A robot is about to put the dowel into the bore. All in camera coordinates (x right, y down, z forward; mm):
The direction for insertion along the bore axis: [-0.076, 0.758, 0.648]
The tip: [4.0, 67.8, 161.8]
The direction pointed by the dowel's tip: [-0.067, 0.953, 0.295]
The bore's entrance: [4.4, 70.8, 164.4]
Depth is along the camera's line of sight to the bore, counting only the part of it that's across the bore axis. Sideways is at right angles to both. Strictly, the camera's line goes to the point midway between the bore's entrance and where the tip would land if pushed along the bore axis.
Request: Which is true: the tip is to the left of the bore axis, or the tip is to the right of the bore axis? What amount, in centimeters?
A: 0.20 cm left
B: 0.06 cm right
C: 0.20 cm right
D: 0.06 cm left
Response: D
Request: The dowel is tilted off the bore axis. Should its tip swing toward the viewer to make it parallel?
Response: no
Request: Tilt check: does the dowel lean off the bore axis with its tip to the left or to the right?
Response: right
